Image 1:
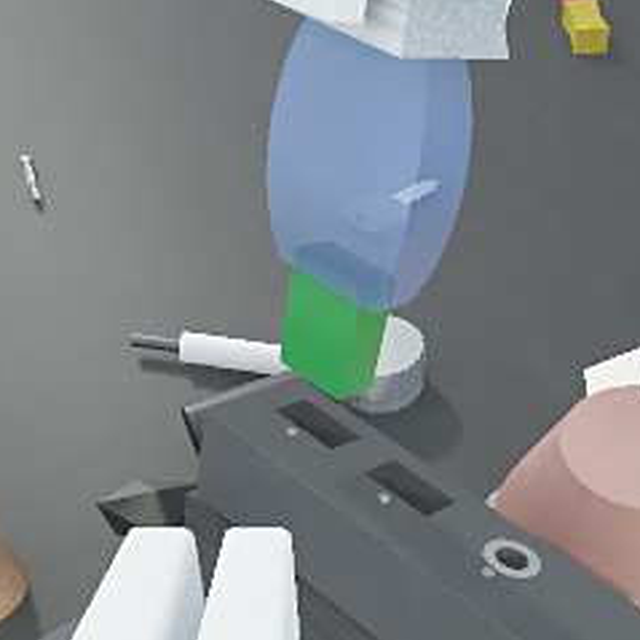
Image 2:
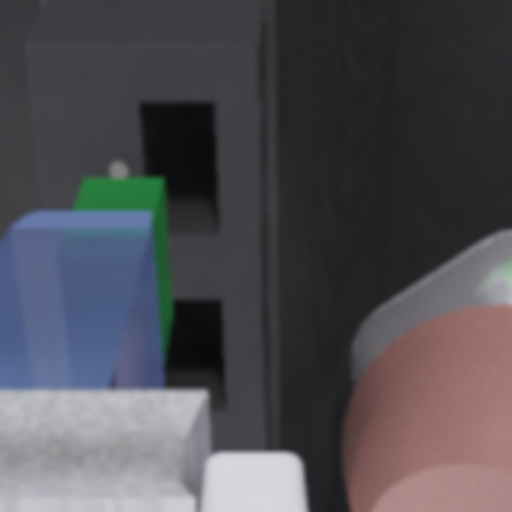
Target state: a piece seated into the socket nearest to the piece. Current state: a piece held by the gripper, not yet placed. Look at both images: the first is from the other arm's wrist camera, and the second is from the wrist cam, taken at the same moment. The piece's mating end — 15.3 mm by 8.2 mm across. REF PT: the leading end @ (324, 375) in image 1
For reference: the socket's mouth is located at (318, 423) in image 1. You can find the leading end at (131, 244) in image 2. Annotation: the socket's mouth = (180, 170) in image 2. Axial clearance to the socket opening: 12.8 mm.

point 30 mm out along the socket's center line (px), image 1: (346, 269)
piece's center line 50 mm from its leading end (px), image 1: (384, 58)
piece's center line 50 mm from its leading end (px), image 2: (64, 507)
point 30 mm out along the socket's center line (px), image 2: (156, 285)
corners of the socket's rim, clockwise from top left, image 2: (138, 101), (215, 101), (220, 234), (148, 234)
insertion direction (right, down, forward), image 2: [0.00, -0.61, 0.79]
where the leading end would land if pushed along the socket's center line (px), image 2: (142, 197)
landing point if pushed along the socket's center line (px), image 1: (313, 438)

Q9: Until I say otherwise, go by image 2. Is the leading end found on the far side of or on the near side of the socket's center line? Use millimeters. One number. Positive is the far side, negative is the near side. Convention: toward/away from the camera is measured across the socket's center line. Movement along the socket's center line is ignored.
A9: 4.4

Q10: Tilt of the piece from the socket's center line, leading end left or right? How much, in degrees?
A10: 0 deg
